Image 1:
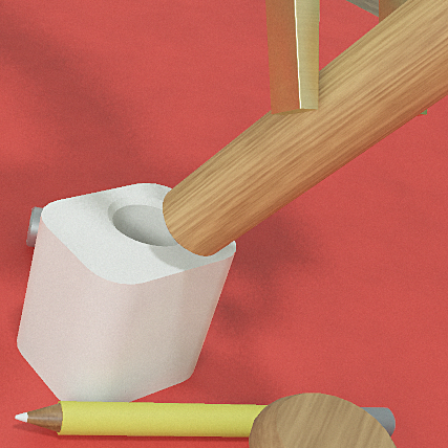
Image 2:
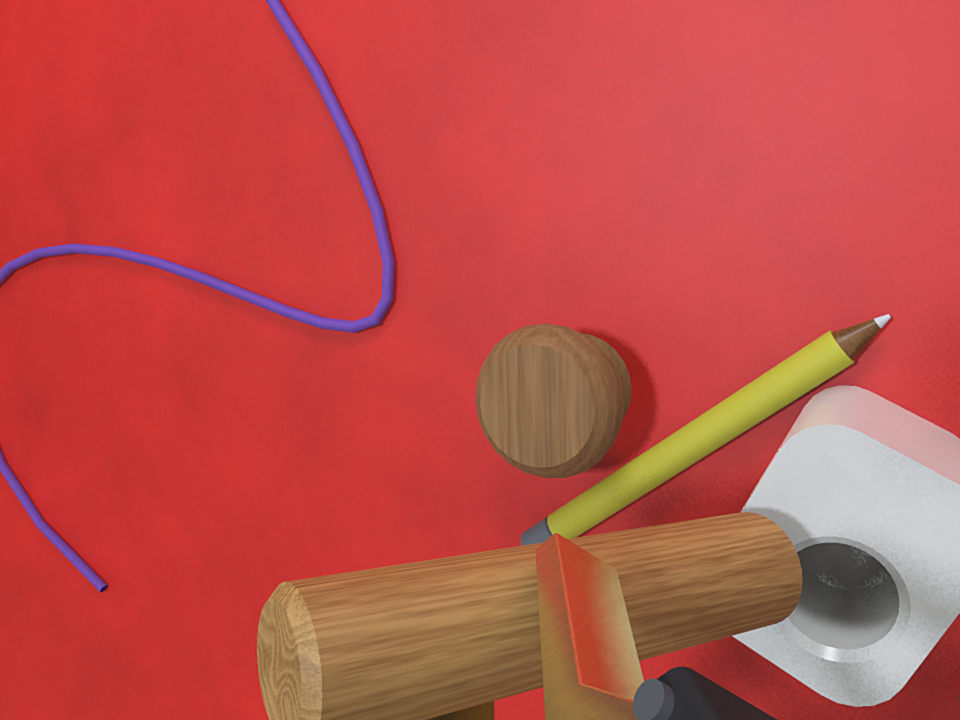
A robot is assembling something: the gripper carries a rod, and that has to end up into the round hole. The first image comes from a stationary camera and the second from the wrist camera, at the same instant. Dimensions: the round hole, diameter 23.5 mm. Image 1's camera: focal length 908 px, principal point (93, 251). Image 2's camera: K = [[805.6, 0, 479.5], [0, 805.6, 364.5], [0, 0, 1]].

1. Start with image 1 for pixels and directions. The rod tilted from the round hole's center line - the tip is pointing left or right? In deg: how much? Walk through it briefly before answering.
Tip at (188, 224)
50 mm back along its center line: (313, 132)
If it were straight, that would be at (236, 68)
The difference has a component of 89.7 px right
At about 3.91 px/mm, that's 89.7 / 3.91 = 22.9 mm
Its back end leans asin(22.9 / 50) = 27° that way, so its tip points left
Answer: left, 27 deg

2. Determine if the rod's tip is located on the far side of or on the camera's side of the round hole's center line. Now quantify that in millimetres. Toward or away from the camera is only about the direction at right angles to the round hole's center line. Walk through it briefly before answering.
Image 1: tip at (188, 224), round hole at (150, 220)
Image 2: tip at (760, 566), round hole at (836, 599)
Let g be the gap along the axis, d the offset away from image 1's camera, and s the offset to the right in image 1
s ≈ 11.4 mm
In image 1 it looks 1.6 mm out along the axis: 0.85 g + 0.52 d - 0.01 s = 1.6
In image 2 it looks -2.6 mm out along the axis: 0.39 g + 0.85 d + 0.34 s = -2.6
Solving: g = 9.3 mm, d = -11.9 mm
Answer: camera's side, 11.9 mm

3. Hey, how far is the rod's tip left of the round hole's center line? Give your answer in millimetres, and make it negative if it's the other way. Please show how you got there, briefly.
Tip at (188, 224), round hole at (150, 220)
Gap along the axis ≈ 9.3 mm
Pushed straight in, it lands at (181, 250)
Its miss has a component of 37.5 px right
Scale that way ≈ 3.3 px/mm
Offset = 37.5 / 3.3 = 11.4 mm
Answer: -11.4

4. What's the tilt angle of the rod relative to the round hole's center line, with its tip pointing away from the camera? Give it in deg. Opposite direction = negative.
14
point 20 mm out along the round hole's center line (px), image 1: (166, 165)
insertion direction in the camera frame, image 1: [-0.19, 0.80, 0.56]
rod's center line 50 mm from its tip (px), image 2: (570, 606)
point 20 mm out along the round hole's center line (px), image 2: (829, 641)
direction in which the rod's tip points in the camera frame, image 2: [0.84, 0.00, 0.54]
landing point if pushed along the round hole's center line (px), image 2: (766, 551)
